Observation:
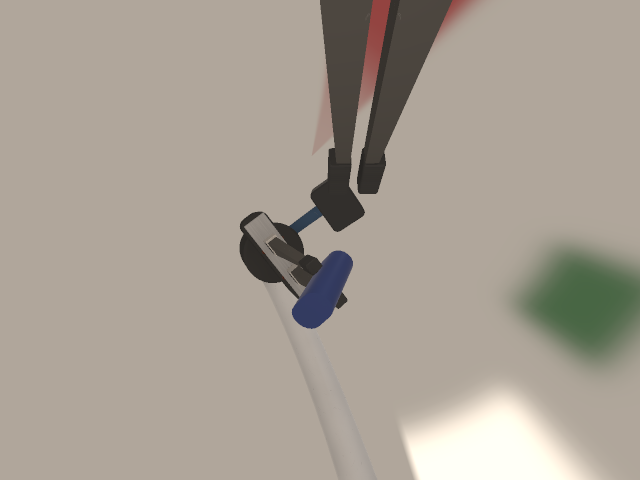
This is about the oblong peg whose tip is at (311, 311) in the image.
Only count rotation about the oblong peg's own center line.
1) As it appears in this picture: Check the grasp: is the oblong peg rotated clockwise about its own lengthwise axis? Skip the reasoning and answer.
no
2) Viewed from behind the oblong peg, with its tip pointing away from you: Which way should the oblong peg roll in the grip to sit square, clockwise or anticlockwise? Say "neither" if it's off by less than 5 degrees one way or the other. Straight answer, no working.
anticlockwise
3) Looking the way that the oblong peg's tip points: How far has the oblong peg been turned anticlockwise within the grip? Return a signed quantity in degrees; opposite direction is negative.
-19
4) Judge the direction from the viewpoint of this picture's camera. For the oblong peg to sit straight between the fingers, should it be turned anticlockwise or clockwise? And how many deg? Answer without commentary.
19 degrees clockwise
